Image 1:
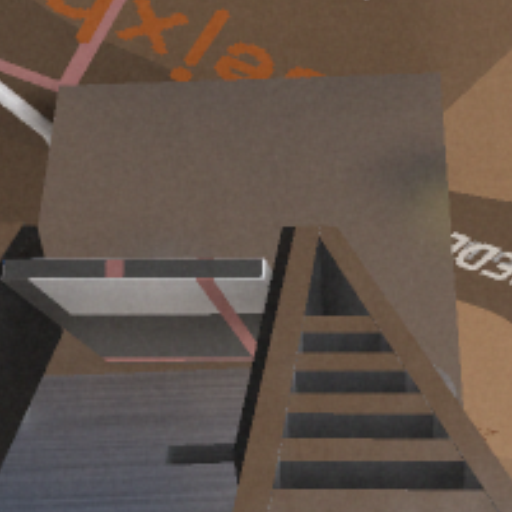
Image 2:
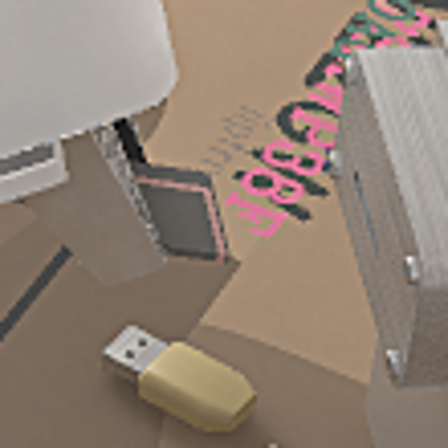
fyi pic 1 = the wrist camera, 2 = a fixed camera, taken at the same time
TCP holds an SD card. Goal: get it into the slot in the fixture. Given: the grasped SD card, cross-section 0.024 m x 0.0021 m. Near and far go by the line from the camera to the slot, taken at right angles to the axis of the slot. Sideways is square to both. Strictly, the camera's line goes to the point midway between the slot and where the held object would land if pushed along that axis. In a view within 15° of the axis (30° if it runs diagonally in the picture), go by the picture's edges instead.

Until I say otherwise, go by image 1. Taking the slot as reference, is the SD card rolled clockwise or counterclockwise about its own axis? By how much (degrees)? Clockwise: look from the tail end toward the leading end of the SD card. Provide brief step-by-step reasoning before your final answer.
Across its leading end, its midline runs from [109, 354] to [309, 354]
Matched to the slot, that would run from [109, 359] to [309, 348]
So it's rolled about 3° clockwise
So: 3 degrees clockwise

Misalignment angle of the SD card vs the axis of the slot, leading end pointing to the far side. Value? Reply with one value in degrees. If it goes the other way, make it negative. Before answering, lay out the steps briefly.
If it were straight, the SD card would be seen about 31° from end-on
It's seen about 19° from end-on
Its tail end leans 31 - 19 = 12° to the near side, so its leading end points to the far side
So: 12

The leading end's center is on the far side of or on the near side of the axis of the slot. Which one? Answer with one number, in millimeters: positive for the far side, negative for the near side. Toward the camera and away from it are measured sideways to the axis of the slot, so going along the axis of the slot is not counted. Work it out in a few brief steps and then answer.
Image 1: leading end at [209, 354], slot at [251, 451]
Image 2: leading end at [218, 217], slot at [366, 213]
Let g be the gap along the axis, d the offset away from image 1's camera, and s the offset to the right in image 1
s ≈ -0.9 mm
In image 1 it looks 12.7 mm out along the axis: 0.42 g + 0.91 d + 0.01 s = 12.7
In image 2 it looks 29.9 mm out along the axis: 0.97 g + 0.09 d + 0.22 s = 29.9
Solving: g = 31.1 mm, d = -0.4 mm
So: -0.4

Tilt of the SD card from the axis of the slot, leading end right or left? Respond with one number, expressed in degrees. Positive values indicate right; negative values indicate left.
7
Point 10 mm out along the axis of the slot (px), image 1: [241, 422]
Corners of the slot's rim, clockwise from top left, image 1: [166, 445], [337, 438], [338, 457], [164, 465]
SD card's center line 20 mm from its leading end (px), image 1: [166, 306]
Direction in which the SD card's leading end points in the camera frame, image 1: [0.02, 0.24, 0.97]
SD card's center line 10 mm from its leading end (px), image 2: [172, 210]
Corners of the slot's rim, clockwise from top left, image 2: [355, 167], [379, 248], [377, 259], [353, 179]
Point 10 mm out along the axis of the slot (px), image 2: [318, 214]
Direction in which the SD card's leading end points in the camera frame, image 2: [0.93, 0.12, 0.35]
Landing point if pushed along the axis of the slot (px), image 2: [367, 212]
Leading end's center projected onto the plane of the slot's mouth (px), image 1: [247, 456]

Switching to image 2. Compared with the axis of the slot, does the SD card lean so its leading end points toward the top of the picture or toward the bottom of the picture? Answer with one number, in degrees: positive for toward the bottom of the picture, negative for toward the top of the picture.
10
